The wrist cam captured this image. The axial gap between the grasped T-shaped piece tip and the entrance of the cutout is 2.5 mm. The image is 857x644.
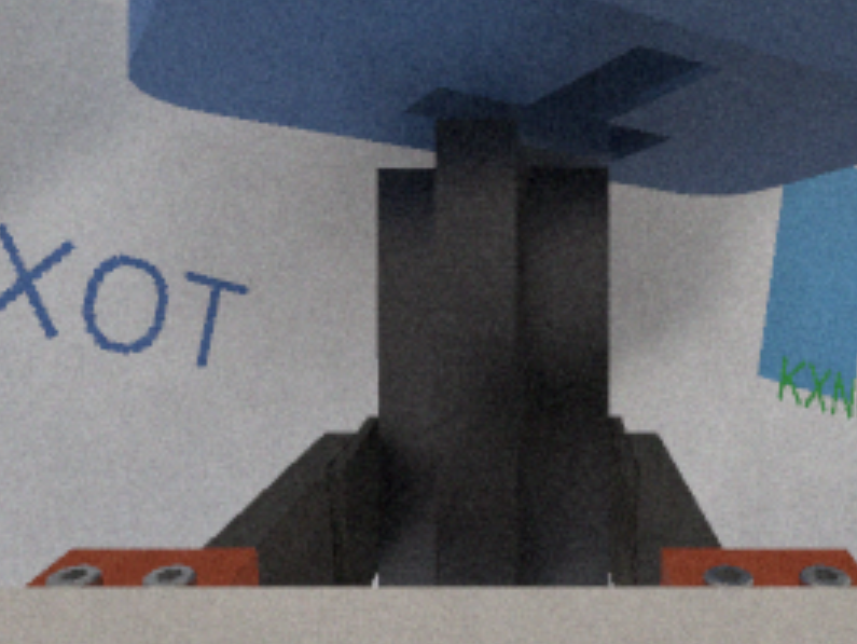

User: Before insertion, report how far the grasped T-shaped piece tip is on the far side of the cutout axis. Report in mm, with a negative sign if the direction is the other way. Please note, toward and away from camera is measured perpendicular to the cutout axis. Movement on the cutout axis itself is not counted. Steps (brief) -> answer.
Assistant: Tip at (489, 158), cutout at (584, 106)
Gap along the axis ≈ 2.5 mm
Pushed straight in, it lands at (489, 140)
Its miss has a component of 35.1 px away from the camera
Scale that way ≈ 2.3 px/mm
Offset = 35.1 / 2.3 = 15.3 mm
Answer: 15.3
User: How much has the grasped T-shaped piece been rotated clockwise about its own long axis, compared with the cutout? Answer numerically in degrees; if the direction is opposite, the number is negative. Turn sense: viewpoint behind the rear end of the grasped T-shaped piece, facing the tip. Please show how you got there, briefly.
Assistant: Across its tip, its midline runs from (369, 159) to (610, 156)
Matched to the cutout, that would run from (374, 138) to (588, 175)
So it's rolled about 35° counterclockwise
Answer: -35
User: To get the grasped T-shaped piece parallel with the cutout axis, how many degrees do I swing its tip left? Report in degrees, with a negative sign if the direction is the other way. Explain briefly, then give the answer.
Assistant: Tip at (489, 158)
50 mm back along its center line: (489, 497)
If it were straight, that would be at (489, 497)
The difference has a component of 0.0 px right
At about 6.78 px/mm, that's 0.0 / 6.78 = 0.0 mm
Its rear end leans asin(0.0 / 50) = 0° that way
Answer: 0
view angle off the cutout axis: 71°
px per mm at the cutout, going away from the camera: 2.7
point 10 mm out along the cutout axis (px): (584, 183)
